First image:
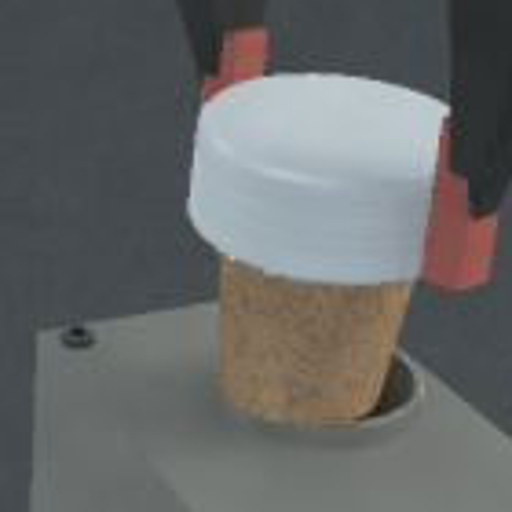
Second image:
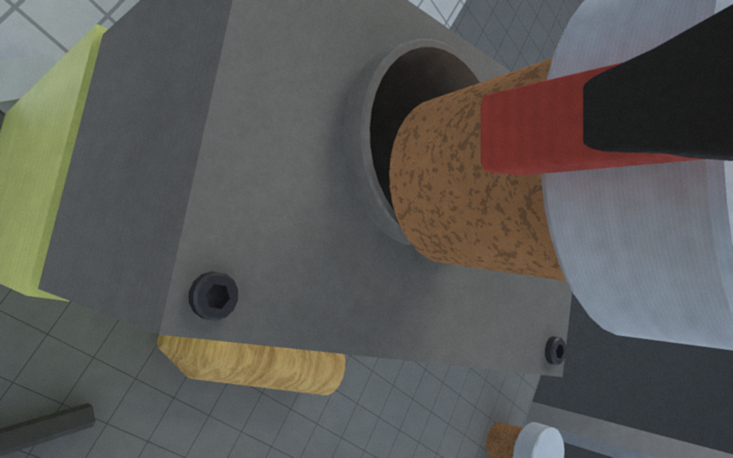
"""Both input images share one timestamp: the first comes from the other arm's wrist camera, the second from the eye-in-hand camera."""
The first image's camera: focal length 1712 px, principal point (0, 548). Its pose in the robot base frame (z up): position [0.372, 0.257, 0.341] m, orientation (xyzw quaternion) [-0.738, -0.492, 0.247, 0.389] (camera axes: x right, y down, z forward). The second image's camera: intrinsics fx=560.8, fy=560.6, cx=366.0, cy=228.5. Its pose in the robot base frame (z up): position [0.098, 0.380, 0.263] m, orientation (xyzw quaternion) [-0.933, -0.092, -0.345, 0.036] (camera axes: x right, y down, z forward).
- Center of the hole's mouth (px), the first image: (321, 373)
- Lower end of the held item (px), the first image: (297, 382)
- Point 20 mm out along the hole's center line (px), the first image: (337, 264)
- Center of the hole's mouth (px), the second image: (441, 143)
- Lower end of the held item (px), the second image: (447, 181)
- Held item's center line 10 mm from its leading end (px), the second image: (499, 176)
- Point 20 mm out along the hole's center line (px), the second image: (551, 126)
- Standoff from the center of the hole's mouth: 0.1 cm
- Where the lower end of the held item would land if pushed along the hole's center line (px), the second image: (444, 181)
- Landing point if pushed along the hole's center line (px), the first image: (297, 385)
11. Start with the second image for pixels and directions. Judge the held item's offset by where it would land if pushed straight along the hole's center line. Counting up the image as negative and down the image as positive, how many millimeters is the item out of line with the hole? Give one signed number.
+6 mm
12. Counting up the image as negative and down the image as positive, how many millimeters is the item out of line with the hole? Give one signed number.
+6 mm
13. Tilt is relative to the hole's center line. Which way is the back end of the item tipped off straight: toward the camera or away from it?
The back end is tipped away from the camera.
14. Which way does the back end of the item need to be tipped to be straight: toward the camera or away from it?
The back end needs to be tipped toward the camera.
